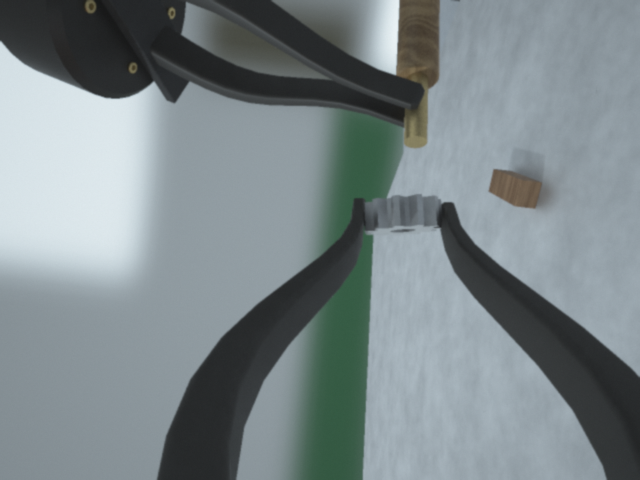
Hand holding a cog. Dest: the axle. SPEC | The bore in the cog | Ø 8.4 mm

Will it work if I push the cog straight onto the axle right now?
No. Swing the cog's tail end 5° left and 13° to the near side, pivoting on its leading end. Shift the cog 4.2 mm right and 2.5 mm to the far side. Then push it straight on.
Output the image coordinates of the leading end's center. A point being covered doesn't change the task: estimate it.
(401, 202)
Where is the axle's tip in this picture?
(415, 142)
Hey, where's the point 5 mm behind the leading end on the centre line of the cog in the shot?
(402, 217)
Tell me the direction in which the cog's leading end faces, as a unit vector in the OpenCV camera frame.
[-0.04, -0.99, 0.11]
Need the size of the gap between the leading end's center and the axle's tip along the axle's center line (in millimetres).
24.1
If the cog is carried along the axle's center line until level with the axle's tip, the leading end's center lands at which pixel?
(403, 138)
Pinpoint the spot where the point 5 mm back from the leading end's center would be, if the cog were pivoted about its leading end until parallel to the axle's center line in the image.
(400, 216)
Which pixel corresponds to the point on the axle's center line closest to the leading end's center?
(413, 205)
